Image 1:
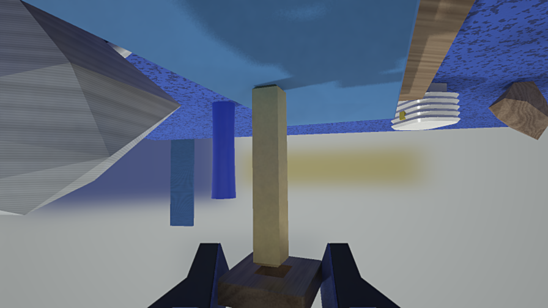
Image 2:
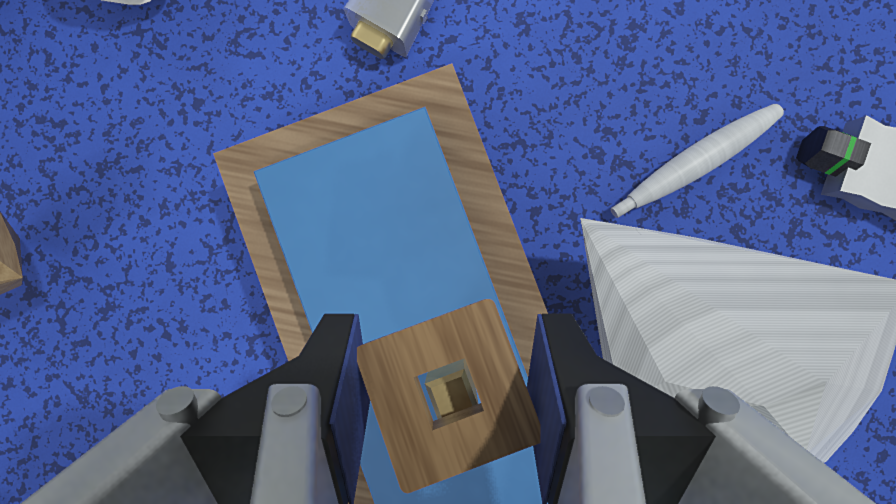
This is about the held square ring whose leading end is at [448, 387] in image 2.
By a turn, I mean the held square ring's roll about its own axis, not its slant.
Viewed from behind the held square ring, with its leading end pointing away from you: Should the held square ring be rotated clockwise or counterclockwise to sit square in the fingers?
Clockwise
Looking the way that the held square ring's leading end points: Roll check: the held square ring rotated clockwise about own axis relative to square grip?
No
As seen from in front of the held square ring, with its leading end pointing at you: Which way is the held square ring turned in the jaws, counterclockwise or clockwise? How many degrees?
20° clockwise
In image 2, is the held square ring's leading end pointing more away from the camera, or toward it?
Away
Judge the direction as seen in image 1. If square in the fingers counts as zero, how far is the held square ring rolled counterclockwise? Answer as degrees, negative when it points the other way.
-20
